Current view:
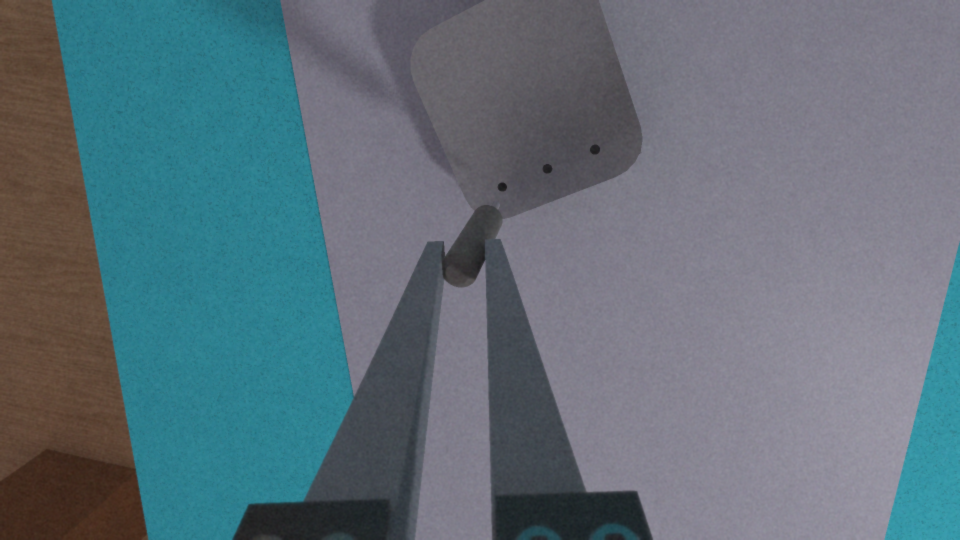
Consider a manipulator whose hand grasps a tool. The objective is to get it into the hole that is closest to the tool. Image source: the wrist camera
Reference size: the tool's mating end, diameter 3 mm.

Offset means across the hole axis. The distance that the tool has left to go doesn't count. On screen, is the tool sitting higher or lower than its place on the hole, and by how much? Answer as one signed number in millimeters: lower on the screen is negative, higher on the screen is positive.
-3 mm
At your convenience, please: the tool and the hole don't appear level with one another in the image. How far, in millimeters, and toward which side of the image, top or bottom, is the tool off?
Toward the bottom, 3 mm
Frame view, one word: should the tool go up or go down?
up
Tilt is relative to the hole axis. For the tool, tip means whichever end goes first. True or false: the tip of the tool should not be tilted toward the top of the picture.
True
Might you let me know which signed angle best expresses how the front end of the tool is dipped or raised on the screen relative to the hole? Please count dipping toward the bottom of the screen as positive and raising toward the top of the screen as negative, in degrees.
-6.1°
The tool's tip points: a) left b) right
b
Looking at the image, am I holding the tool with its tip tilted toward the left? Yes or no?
No
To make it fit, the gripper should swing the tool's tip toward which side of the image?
Left
